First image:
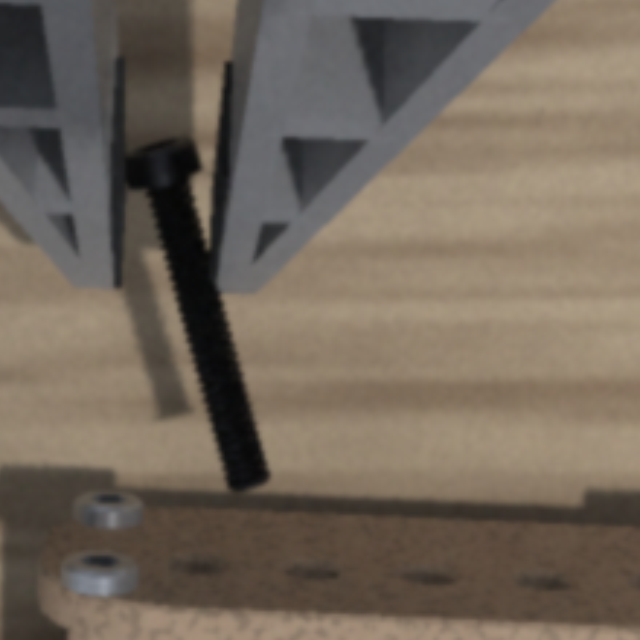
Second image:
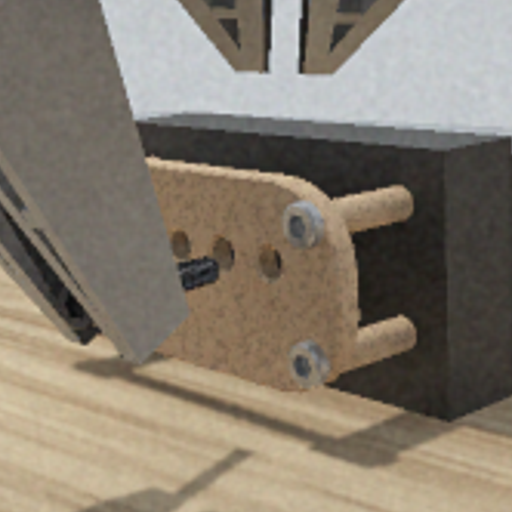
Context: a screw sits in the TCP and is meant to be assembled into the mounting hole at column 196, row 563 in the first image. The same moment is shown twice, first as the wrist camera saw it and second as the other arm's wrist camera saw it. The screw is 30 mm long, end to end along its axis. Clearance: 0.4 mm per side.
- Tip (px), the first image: [249, 482]
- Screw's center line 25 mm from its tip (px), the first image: [171, 201]
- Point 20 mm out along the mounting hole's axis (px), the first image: [207, 334]
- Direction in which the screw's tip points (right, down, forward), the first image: [0.27, 0.91, 0.30]
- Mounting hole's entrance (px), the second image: [268, 263]
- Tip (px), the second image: [208, 270]
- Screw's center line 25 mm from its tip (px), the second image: [99, 298]
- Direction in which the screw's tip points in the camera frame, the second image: [0.50, -0.08, 0.86]
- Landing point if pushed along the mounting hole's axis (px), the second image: [247, 260]
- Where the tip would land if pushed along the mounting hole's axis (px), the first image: [244, 565]
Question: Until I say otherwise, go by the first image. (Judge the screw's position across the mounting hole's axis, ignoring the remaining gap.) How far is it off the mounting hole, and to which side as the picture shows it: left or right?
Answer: 4.2 mm to the right
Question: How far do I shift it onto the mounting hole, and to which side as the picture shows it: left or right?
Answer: 4.2 mm to the left
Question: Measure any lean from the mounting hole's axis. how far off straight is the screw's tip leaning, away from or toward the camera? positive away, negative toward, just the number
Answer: +5.8°
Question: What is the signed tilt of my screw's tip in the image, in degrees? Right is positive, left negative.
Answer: 17.5°
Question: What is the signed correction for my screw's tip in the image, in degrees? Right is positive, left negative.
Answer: -17.5°
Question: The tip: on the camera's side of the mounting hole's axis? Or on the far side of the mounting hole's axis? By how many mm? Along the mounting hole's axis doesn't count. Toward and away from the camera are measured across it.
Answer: Far side, 0.3 mm
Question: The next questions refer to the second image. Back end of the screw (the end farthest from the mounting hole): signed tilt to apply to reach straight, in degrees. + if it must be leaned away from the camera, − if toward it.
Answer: 18.4°
